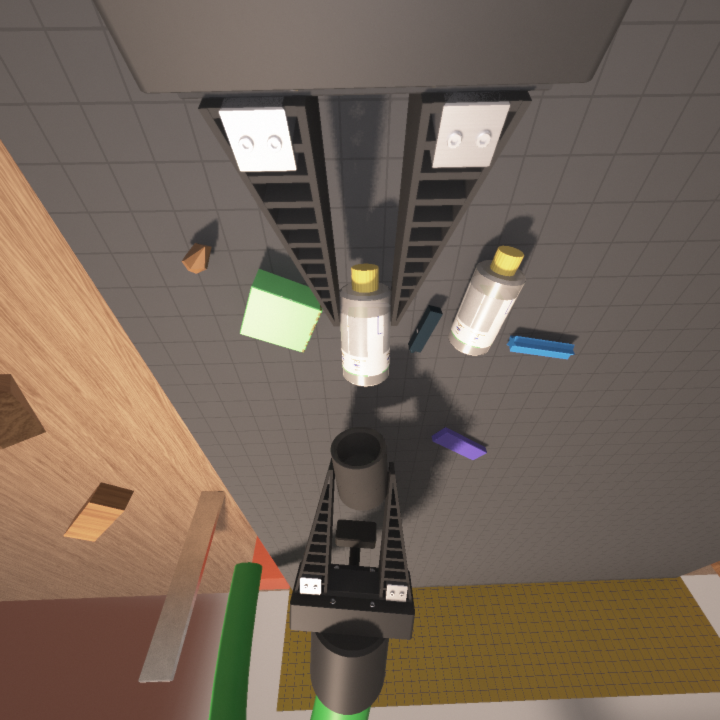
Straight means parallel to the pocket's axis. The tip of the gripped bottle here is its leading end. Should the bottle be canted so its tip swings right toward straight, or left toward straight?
Right

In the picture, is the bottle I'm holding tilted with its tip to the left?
Yes

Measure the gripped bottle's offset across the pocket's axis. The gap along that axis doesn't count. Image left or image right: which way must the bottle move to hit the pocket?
Image left
